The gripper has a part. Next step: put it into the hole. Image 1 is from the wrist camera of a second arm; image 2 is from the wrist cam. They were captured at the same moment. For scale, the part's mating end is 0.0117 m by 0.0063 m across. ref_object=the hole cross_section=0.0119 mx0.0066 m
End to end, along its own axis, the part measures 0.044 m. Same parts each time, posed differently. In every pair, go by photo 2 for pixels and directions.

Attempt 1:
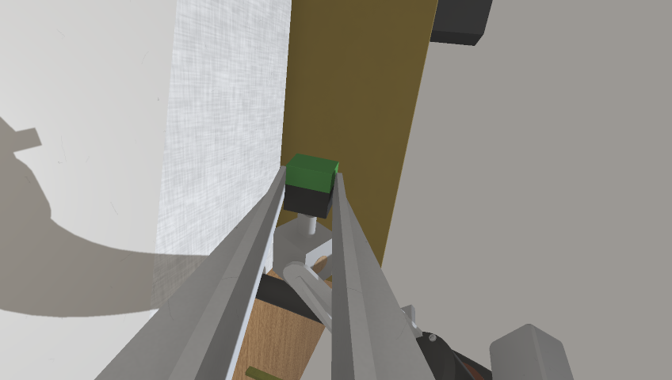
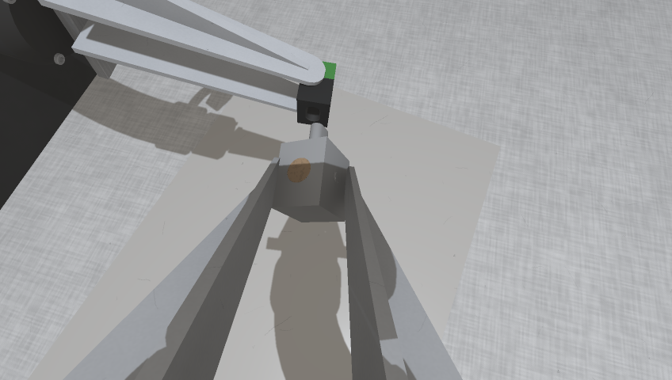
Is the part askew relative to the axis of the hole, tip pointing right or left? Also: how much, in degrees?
left, 2 degrees
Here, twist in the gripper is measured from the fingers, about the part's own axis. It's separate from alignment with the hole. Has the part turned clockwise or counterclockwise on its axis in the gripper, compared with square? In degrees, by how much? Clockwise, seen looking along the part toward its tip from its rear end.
counterclockwise, 30 degrees
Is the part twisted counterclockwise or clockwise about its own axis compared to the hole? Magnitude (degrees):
counterclockwise, 30 degrees
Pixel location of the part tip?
(319, 128)
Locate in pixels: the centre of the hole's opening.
(312, 114)

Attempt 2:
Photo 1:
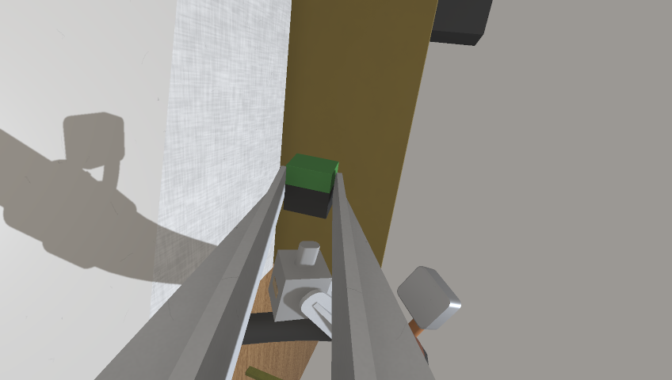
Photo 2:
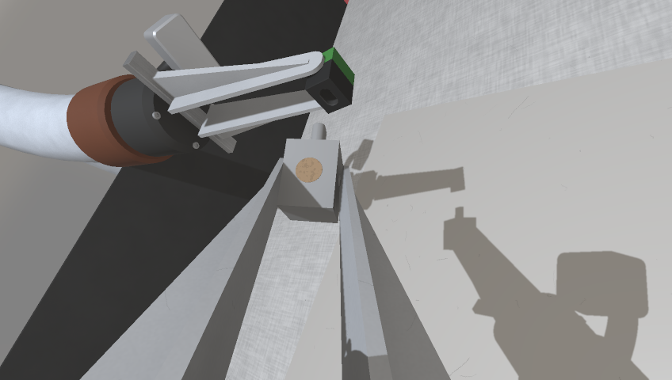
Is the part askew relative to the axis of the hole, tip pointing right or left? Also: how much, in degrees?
left, 2 degrees
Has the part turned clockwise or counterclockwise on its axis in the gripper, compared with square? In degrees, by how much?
counterclockwise, 11 degrees
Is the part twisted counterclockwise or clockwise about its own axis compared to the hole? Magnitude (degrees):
clockwise, 31 degrees
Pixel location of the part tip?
(319, 128)
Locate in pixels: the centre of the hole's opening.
(328, 97)

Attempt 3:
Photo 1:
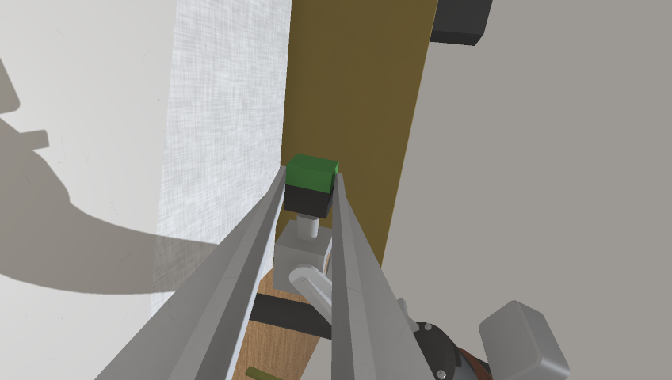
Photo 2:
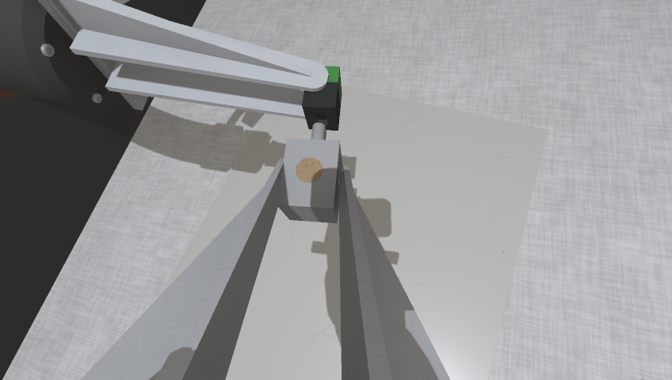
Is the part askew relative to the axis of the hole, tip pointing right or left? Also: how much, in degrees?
0 degrees
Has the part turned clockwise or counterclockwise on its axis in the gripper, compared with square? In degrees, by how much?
counterclockwise, 10 degrees
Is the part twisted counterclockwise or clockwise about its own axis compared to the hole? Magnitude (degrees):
0 degrees
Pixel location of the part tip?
(319, 128)
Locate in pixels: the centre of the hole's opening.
(321, 119)
